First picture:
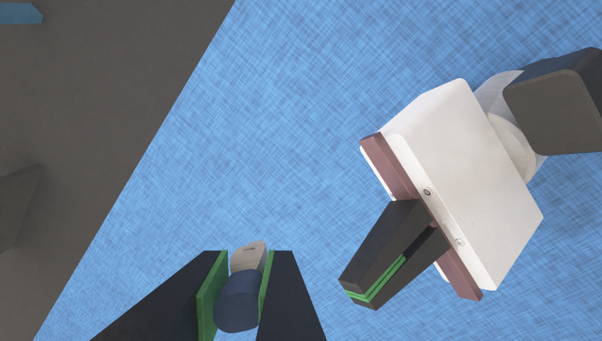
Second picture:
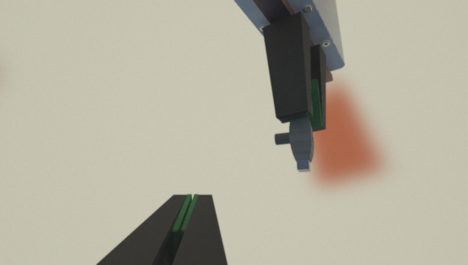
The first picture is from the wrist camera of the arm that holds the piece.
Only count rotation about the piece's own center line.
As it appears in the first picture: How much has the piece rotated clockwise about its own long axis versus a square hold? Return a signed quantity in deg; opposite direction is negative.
-13
